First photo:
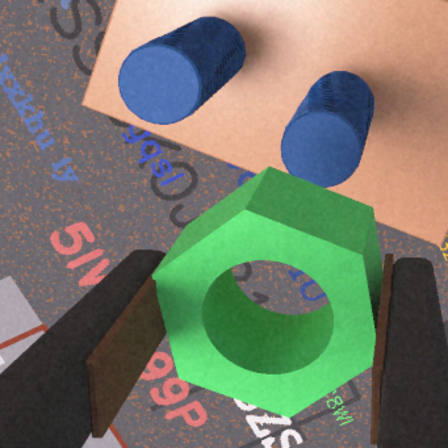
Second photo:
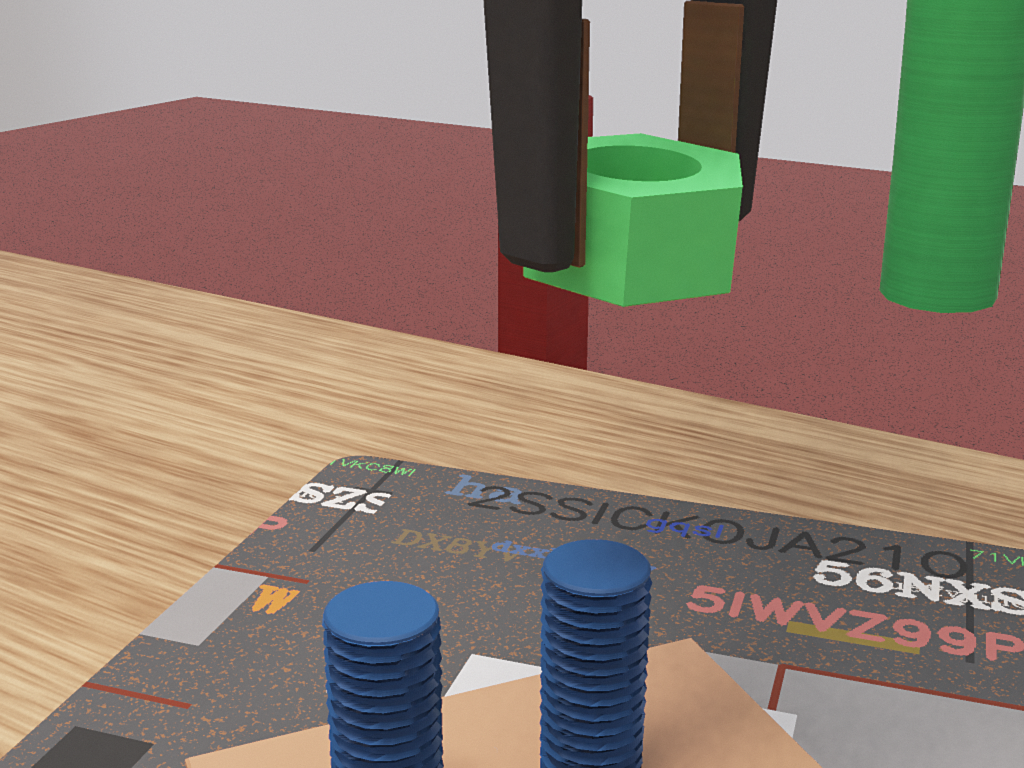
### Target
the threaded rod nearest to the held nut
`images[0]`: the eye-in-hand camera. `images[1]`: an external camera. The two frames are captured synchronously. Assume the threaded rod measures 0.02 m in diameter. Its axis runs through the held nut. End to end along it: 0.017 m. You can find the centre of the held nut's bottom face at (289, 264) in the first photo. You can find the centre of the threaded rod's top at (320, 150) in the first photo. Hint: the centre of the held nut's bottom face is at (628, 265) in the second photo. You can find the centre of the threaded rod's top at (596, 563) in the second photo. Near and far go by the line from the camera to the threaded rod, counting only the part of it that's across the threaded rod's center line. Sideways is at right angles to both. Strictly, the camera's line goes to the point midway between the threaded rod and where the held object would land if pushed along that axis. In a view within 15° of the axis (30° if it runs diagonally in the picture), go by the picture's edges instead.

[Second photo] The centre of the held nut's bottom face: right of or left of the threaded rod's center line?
Right

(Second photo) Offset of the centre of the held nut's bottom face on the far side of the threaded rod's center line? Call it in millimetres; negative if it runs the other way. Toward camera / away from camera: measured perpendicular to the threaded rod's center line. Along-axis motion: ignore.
-1.4

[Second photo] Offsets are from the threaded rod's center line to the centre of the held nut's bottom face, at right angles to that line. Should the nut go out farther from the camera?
Yes

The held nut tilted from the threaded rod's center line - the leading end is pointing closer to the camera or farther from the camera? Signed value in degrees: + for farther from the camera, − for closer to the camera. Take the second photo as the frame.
4
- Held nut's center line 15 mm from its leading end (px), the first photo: (270, 311)
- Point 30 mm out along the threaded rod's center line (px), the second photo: (601, 407)
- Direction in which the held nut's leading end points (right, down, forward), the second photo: [-0.03, 0.90, 0.43]
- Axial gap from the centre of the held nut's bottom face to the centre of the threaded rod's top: 55.4 mm
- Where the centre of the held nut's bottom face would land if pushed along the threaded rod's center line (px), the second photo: (617, 568)
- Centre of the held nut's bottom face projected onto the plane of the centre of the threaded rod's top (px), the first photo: (326, 165)

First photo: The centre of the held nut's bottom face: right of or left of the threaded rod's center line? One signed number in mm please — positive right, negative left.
2.6
